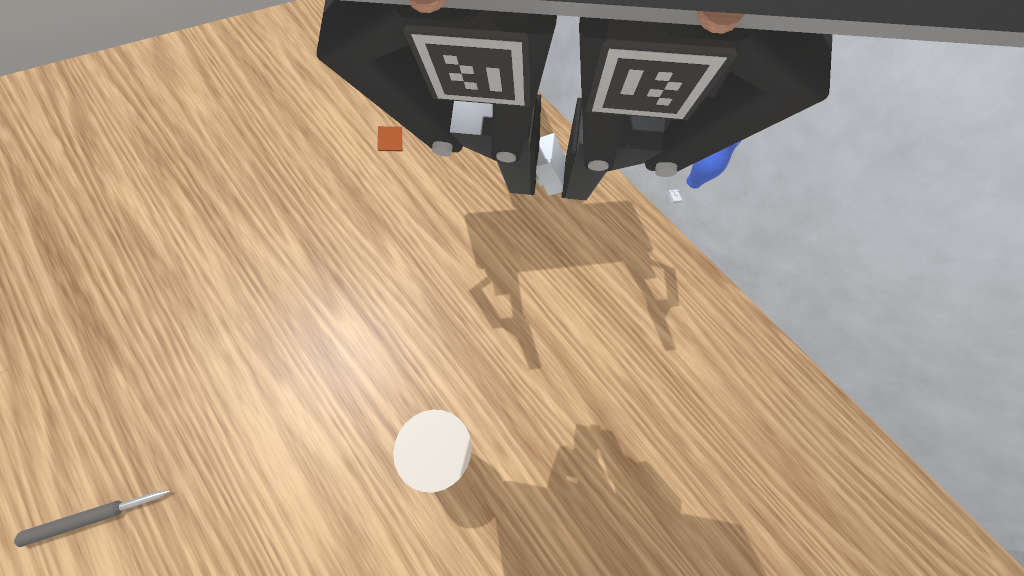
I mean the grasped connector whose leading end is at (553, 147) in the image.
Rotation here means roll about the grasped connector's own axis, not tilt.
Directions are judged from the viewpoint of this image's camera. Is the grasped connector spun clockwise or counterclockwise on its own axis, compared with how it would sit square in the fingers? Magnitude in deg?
Counterclockwise, 28°

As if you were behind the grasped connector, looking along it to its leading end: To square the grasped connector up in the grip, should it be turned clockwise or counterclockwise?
Clockwise

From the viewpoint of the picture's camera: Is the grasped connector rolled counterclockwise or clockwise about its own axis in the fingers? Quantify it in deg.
Counterclockwise, 28°

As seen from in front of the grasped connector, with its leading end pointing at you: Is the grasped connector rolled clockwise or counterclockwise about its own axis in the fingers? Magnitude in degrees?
Clockwise, 28°
